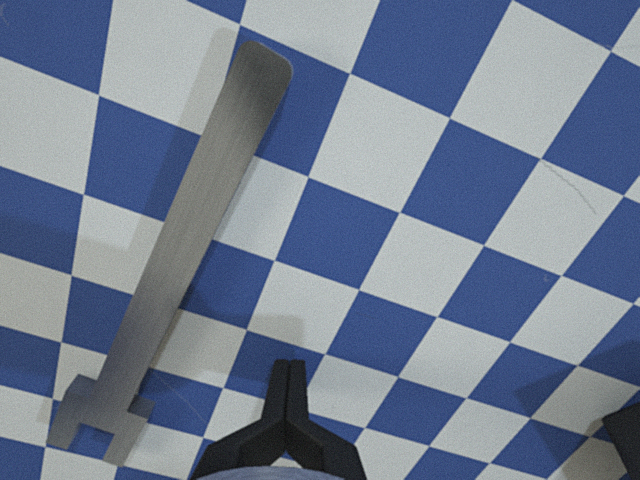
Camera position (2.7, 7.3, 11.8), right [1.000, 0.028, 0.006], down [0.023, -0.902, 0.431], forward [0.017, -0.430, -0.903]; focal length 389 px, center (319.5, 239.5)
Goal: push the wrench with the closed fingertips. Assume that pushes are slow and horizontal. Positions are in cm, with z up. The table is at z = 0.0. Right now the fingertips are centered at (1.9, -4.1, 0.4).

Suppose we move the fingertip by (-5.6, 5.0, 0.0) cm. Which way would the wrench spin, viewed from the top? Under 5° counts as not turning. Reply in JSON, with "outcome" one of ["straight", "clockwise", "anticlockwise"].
{"outcome": "anticlockwise"}
